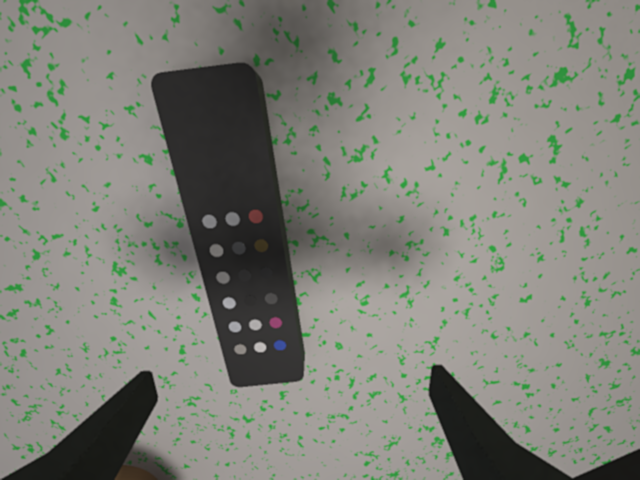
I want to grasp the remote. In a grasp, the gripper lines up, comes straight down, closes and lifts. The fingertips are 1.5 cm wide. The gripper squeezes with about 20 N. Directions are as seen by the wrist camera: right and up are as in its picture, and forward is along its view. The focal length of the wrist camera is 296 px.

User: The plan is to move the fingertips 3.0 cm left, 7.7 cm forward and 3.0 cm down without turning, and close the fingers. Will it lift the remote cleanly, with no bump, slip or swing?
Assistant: Yes

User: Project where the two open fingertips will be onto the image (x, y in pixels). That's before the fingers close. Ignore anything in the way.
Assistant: [174, 373] and [337, 369]

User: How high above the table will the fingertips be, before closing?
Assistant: 1.5 cm

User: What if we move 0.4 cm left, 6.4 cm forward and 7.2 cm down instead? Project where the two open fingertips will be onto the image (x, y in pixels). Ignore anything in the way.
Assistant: [209, 452] and [383, 448]

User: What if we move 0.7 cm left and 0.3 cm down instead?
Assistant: [137, 391] and [412, 386]

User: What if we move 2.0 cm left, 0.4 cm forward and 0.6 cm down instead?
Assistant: [110, 396] and [375, 390]
